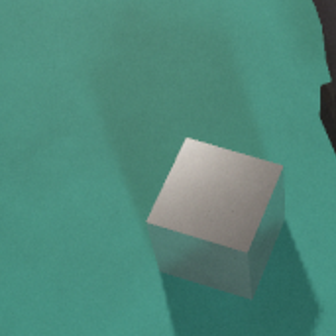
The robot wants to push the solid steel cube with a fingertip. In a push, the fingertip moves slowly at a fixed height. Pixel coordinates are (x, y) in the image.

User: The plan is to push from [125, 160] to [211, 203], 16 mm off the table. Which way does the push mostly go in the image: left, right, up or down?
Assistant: right

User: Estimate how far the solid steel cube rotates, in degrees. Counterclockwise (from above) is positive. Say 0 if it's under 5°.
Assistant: -26
